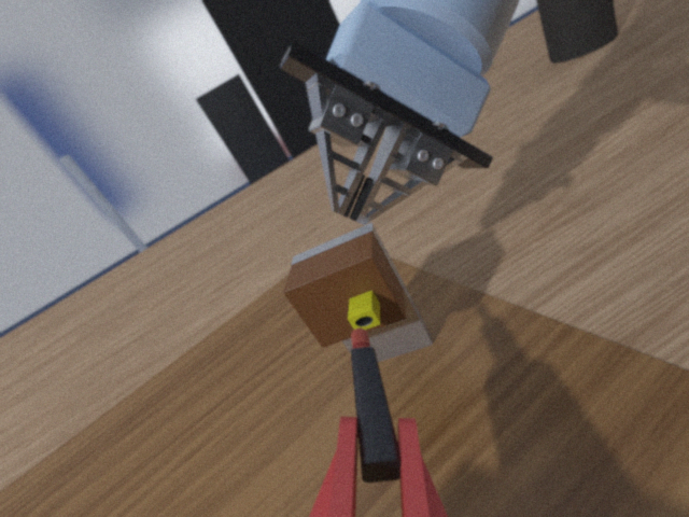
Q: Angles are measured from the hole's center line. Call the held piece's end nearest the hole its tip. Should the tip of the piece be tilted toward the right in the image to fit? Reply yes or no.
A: yes
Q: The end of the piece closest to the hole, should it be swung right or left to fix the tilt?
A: It should be swung right.
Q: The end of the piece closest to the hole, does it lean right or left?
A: It leans left.
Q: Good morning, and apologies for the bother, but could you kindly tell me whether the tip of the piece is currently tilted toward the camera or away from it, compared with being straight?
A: Away
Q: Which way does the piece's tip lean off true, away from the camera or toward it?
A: Away
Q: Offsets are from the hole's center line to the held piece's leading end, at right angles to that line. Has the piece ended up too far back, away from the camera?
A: No
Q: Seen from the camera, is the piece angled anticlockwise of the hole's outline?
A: No
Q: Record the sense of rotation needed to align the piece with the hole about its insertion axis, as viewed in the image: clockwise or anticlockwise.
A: anticlockwise
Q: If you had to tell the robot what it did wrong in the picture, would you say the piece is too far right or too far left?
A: I'd say it's too far left.
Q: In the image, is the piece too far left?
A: Yes
